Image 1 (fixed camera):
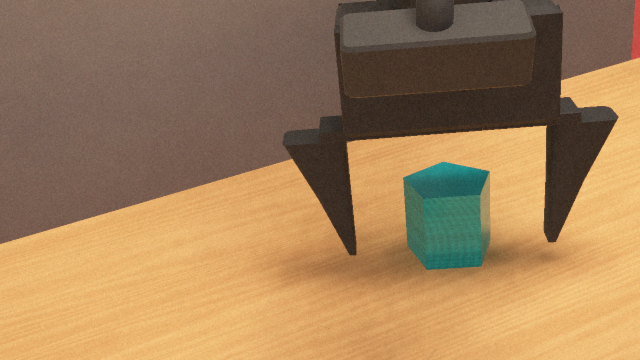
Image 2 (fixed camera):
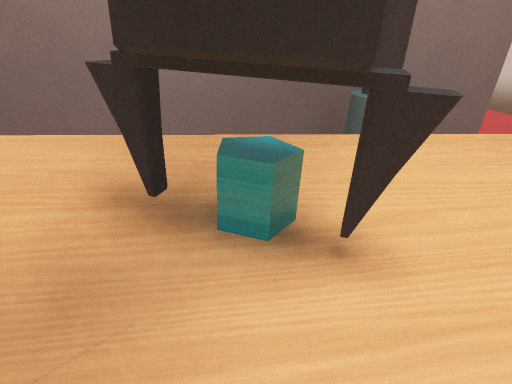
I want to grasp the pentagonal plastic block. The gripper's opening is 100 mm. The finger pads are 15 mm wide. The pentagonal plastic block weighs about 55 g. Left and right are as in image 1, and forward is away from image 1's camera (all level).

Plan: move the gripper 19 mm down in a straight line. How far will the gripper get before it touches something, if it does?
About 13 mm
